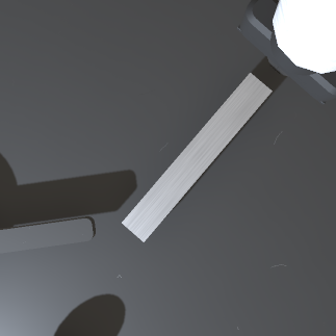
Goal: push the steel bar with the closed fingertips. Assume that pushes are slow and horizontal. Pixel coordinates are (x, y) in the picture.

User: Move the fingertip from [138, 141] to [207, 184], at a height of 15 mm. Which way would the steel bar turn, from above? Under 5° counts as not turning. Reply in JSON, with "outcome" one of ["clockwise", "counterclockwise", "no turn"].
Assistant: {"outcome": "counterclockwise"}
